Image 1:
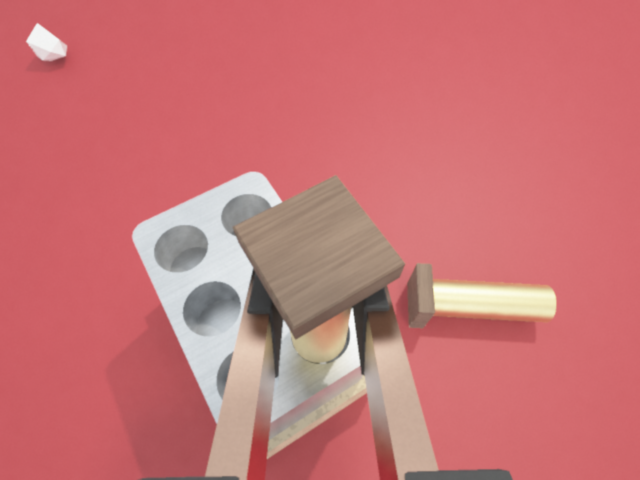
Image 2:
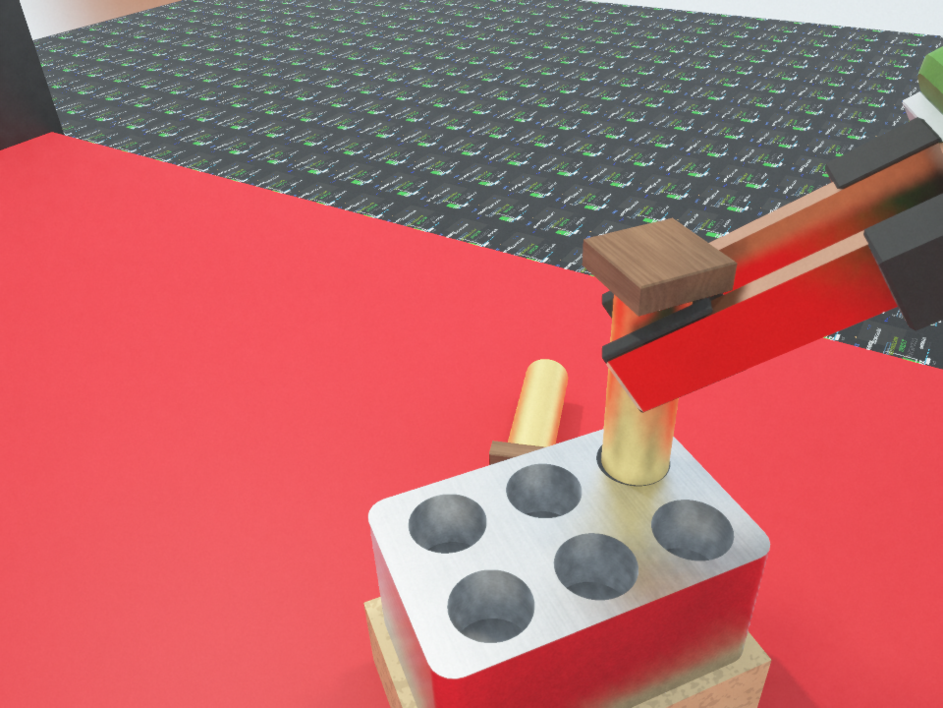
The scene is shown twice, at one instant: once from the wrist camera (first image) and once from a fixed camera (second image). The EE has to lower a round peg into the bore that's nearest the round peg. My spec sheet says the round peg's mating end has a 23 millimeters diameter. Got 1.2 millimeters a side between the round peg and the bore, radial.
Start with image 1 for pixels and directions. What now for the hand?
It's lined up and straight, so slide it straight in.
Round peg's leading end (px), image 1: [318, 335]
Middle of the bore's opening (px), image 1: [320, 333]
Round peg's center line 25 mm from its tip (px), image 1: [318, 316]
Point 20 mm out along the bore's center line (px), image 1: [320, 319]
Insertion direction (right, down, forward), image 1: [0.00, 0.46, 0.89]
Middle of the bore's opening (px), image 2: [633, 460]
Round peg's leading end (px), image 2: [634, 461]
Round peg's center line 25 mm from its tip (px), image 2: [641, 405]
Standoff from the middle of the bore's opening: 0.2 mm
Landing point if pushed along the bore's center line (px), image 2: [634, 461]
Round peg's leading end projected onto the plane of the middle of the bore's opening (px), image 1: [318, 335]
